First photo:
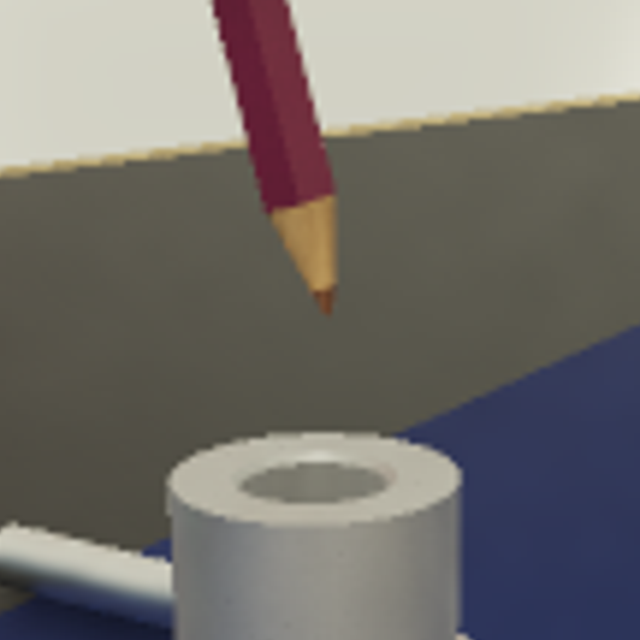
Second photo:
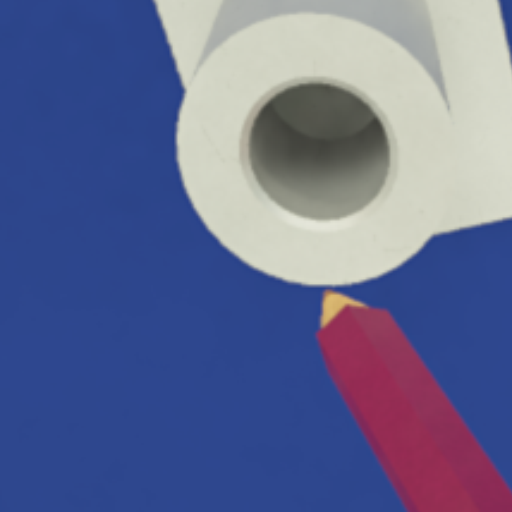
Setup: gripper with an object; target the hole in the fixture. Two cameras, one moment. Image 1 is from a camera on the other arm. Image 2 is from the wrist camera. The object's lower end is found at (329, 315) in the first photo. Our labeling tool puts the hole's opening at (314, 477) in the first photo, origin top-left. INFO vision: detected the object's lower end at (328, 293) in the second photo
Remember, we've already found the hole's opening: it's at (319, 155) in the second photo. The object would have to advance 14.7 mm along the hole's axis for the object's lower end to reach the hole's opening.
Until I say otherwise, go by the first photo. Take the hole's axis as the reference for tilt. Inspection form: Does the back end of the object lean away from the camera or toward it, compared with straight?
The back end leans 6° away from the camera.
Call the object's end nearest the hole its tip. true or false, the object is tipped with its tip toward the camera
true
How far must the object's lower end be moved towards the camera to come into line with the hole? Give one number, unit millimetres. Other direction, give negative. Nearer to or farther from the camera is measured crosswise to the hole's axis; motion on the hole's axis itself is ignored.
11.2
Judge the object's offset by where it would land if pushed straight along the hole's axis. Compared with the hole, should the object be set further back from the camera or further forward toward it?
Further forward
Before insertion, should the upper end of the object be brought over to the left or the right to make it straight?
right
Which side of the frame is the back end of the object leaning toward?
Left
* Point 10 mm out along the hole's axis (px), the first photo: (313, 386)
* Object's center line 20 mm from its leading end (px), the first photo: (282, 131)
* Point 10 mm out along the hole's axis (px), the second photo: (317, 181)
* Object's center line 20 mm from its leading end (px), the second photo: (376, 371)
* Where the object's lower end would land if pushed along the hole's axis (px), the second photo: (330, 249)
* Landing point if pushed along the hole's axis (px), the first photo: (329, 445)
